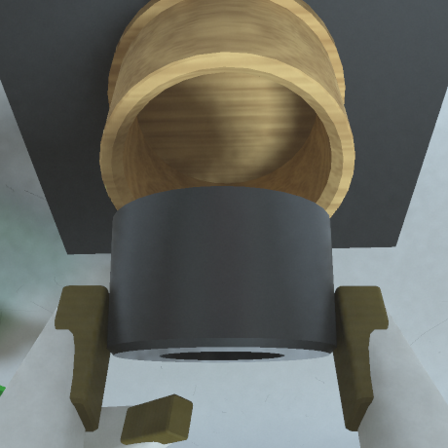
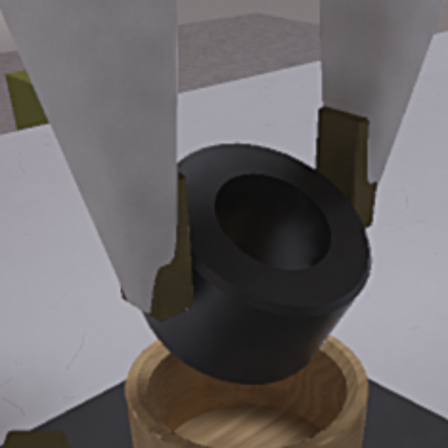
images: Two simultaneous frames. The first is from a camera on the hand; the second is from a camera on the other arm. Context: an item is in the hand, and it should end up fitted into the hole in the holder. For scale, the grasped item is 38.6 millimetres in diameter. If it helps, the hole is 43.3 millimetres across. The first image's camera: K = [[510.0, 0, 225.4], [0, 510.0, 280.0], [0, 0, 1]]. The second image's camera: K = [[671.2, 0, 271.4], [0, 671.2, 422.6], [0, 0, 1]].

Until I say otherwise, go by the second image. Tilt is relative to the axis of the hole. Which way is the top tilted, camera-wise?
Toward the camera.

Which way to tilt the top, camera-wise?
Away from the camera.

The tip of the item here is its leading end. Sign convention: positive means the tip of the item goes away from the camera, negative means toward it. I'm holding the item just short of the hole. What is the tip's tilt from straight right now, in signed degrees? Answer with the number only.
21

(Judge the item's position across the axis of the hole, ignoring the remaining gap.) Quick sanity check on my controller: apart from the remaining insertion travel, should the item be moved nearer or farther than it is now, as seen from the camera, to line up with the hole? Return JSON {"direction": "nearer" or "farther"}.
{"direction": "nearer"}

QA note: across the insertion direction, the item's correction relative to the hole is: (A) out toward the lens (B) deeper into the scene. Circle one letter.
A

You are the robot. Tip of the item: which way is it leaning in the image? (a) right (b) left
b

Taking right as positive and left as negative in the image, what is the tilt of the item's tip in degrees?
-19°

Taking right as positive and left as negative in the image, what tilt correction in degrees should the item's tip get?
19°

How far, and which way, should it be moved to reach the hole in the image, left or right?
2.6 mm right

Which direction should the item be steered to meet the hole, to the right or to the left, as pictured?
It should be steered to the right.
